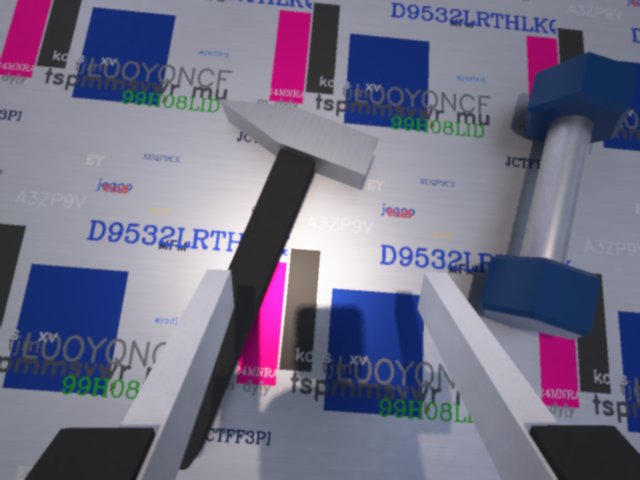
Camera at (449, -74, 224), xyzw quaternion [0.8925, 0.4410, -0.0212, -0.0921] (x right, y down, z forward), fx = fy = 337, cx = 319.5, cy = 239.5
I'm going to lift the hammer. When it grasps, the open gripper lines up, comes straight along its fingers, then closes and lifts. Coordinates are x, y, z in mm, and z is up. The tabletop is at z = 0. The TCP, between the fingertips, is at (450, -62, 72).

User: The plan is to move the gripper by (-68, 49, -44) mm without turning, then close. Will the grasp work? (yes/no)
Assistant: no
